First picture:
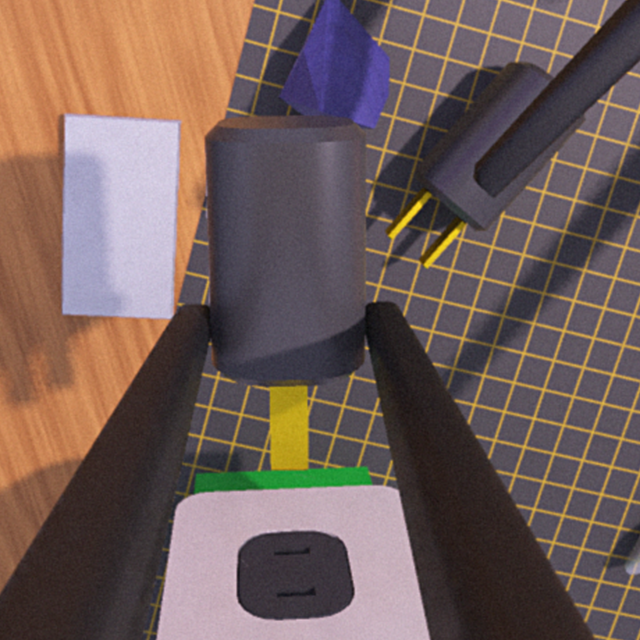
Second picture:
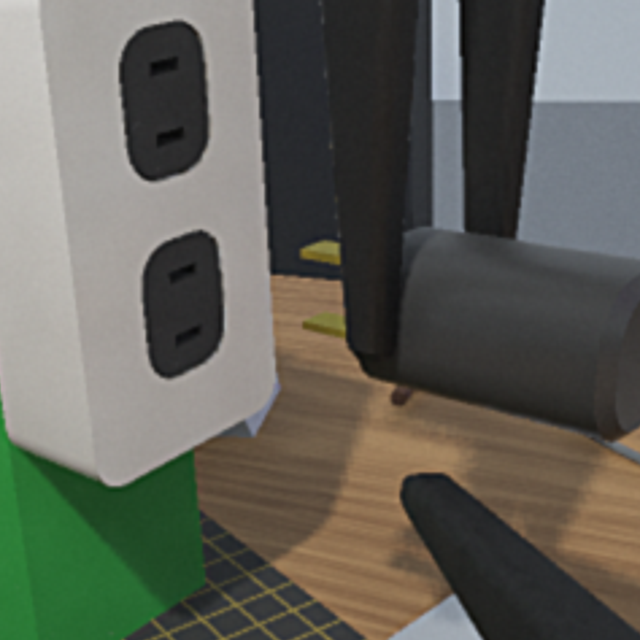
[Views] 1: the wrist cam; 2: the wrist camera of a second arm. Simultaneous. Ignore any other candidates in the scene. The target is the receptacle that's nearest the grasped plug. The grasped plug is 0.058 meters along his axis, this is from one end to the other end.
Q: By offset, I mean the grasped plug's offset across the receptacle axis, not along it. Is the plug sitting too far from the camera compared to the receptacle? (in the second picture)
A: No
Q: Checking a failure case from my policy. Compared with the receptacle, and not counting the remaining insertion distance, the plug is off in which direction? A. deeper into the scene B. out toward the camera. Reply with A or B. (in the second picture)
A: B
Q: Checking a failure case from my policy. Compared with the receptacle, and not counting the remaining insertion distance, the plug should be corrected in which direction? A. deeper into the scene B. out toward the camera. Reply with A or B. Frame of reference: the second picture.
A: A
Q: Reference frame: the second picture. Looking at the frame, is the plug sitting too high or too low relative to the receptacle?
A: Too high
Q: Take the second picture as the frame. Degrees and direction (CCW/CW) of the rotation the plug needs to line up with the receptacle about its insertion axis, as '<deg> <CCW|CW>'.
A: 3 CCW
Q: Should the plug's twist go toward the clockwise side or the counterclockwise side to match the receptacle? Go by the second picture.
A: counterclockwise
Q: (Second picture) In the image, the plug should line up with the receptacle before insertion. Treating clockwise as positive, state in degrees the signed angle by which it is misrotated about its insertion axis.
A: +3°
